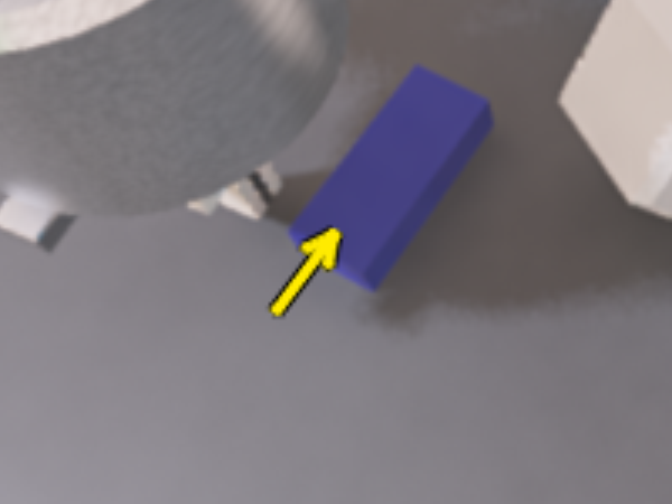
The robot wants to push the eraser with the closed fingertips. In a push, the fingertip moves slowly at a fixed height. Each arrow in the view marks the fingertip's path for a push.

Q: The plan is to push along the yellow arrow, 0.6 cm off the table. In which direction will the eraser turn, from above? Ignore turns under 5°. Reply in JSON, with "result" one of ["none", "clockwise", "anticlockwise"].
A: {"result": "none"}
